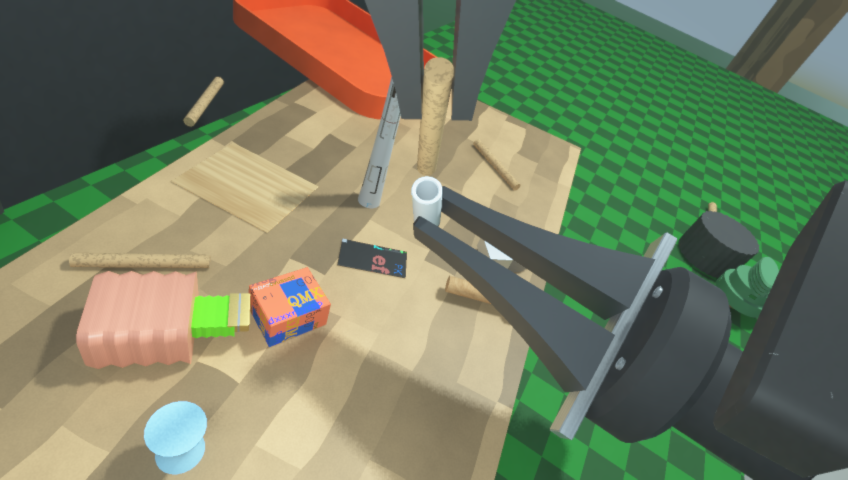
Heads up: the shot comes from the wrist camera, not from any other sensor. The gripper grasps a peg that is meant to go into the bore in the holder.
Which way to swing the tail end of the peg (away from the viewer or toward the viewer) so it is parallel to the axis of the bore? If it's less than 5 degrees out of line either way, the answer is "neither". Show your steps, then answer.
Tip at [426, 166]
50 mm back along its center line: [435, 101]
If it were straight, that would be at [425, 80]
The difference has a component of 19.6 px toward the viewer
At about 2.91 px/mm, that's 19.6 / 2.91 = 6.7 mm
Its tail end leans asin(6.7 / 50) = 8° that way, so its tip points away from the viewer
=> Away
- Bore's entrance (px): [426, 189]
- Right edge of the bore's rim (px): [438, 189]
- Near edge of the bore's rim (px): [426, 200]
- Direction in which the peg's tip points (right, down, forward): [-0.06, 0.23, 0.97]
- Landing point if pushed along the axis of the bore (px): [426, 191]
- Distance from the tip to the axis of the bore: 0.8 mm
